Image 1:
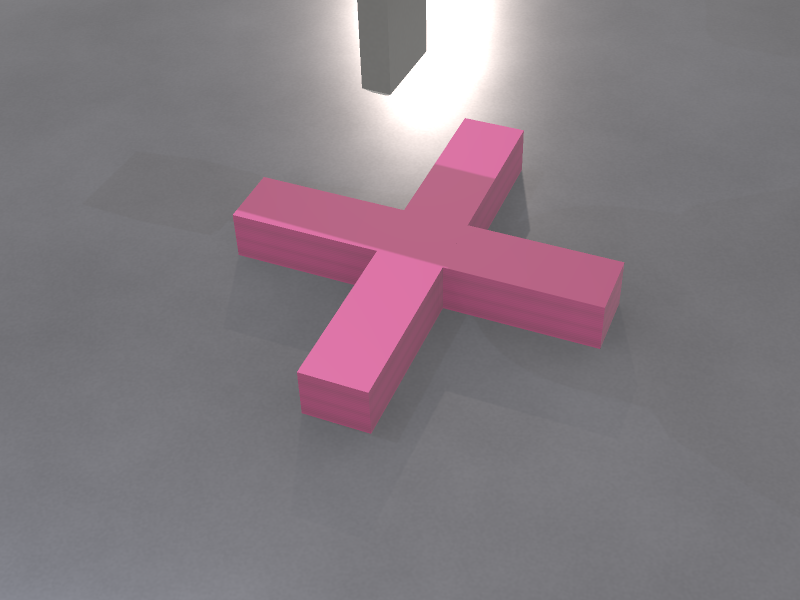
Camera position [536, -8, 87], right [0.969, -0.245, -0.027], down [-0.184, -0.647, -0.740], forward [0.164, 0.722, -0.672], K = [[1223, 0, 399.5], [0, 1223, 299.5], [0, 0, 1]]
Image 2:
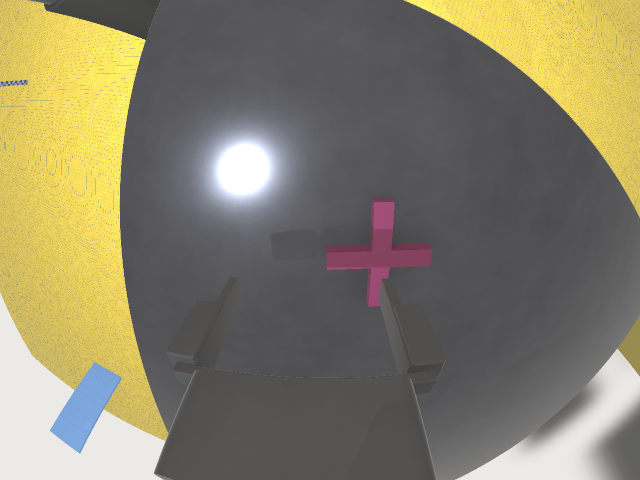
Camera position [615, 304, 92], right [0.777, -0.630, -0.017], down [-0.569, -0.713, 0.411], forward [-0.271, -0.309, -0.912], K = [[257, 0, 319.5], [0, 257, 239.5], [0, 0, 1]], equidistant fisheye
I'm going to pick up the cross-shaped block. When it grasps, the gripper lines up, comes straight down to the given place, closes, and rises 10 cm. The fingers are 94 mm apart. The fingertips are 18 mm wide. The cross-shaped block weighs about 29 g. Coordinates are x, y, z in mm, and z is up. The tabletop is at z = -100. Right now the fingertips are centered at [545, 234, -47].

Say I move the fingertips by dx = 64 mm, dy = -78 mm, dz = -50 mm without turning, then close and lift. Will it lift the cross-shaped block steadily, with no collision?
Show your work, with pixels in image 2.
Open fingertips: [371, 275] and [464, 272]
Their height above the table: 3 mm
Way in: a finger hits the cross-shaped block at [369, 288].
Answer: No

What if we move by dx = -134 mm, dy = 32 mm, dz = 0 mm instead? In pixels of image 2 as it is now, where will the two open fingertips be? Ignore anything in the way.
[136, 328] and [220, 341]

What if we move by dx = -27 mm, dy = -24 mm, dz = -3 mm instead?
[242, 321] and [365, 323]

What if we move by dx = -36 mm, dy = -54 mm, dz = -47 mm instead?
[271, 314] and [369, 315]

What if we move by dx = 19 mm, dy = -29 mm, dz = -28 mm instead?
[293, 279] and [411, 278]
